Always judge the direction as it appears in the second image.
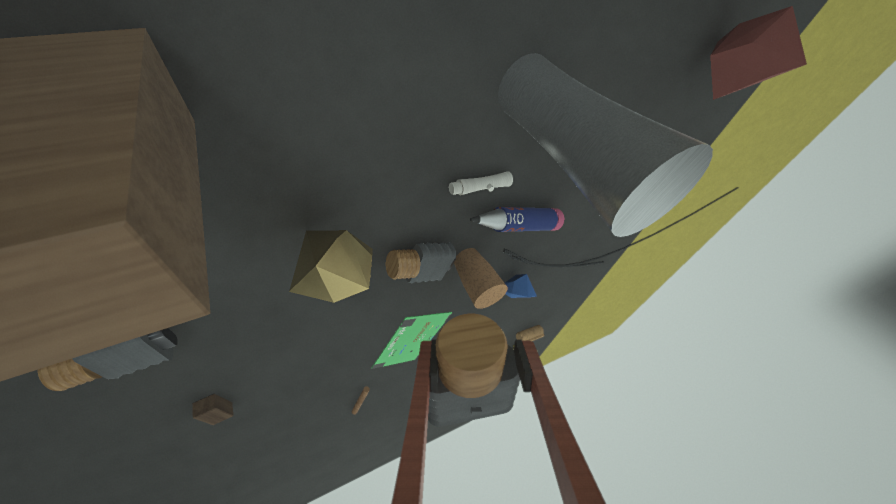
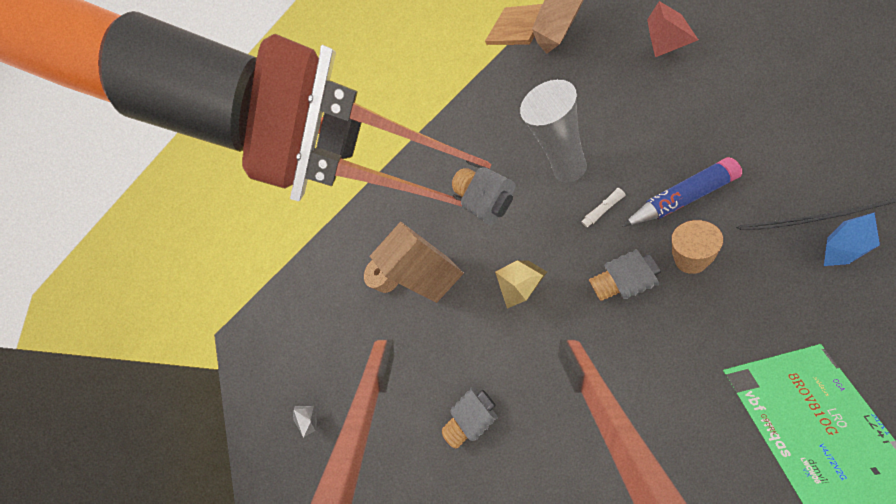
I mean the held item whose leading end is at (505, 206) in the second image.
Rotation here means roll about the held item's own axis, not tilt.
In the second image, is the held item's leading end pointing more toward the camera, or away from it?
Toward
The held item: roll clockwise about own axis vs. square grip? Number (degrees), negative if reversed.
11
